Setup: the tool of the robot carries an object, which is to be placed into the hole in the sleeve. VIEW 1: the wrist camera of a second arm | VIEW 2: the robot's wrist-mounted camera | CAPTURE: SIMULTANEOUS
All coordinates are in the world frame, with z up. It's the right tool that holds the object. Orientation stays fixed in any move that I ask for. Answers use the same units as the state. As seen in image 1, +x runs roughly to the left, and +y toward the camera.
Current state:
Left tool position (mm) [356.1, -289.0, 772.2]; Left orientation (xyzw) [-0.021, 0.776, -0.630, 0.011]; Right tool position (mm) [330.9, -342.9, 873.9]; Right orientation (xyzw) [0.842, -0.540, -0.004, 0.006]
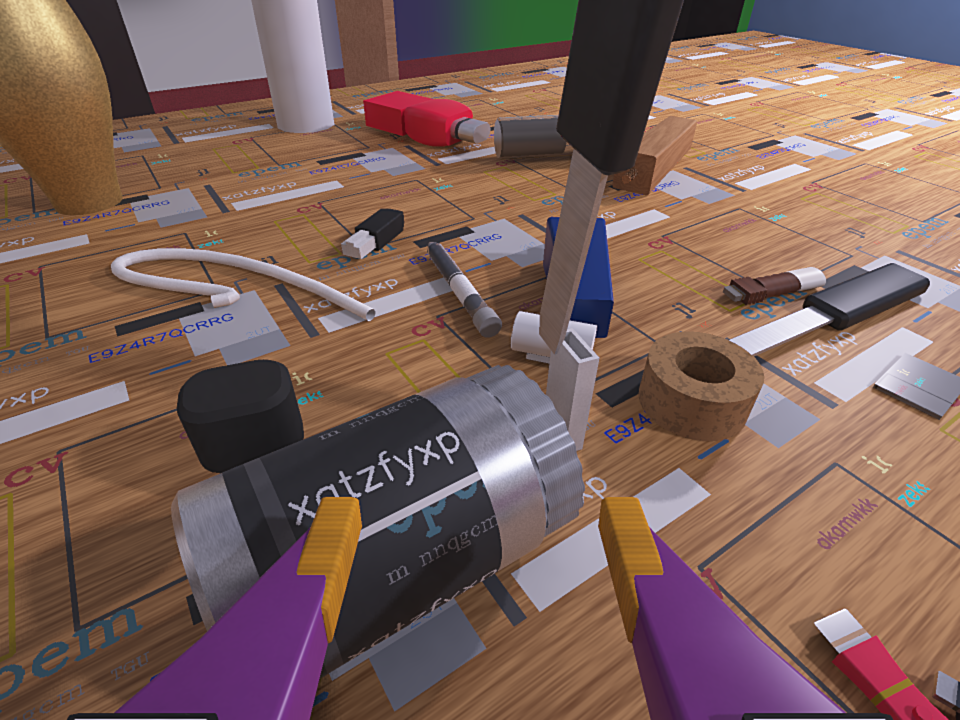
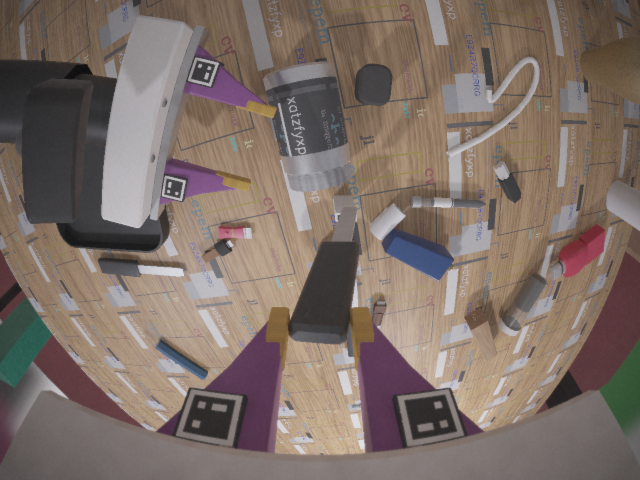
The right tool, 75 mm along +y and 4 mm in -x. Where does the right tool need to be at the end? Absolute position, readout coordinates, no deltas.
[326.9, -267.9, 873.9]
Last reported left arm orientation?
[-0.021, 0.776, -0.630, 0.011]
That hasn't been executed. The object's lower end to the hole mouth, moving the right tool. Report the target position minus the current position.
[-8.9, -1.3, -1.0]
